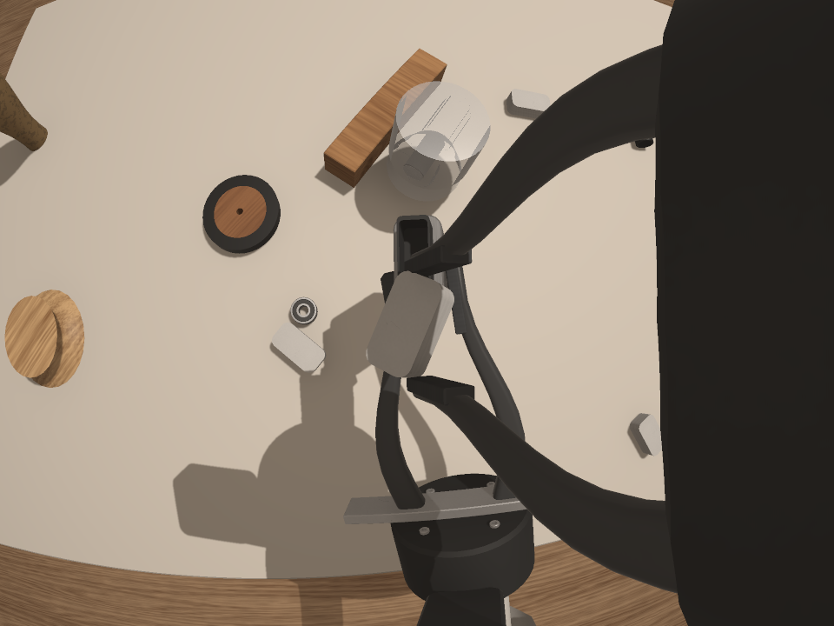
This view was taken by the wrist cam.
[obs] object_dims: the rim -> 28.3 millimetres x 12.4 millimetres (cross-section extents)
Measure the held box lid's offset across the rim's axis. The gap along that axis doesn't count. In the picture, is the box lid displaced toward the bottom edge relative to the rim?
Yes
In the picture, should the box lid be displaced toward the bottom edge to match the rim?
No
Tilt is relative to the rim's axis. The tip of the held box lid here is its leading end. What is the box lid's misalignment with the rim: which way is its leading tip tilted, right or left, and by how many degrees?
Right, 16 degrees
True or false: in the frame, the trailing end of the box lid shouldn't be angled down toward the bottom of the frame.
False
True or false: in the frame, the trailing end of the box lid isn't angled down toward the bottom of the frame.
True
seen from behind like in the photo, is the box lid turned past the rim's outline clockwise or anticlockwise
clockwise
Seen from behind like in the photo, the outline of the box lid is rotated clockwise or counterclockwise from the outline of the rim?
clockwise
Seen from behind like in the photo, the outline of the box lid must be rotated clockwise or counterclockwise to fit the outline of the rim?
counterclockwise
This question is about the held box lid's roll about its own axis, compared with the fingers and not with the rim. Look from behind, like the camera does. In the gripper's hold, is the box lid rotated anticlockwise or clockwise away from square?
It's rotated clockwise by 23 degrees.
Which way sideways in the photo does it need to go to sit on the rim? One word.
left
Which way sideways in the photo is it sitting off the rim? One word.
right
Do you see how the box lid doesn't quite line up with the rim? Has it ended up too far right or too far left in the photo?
It's ended up too far right.
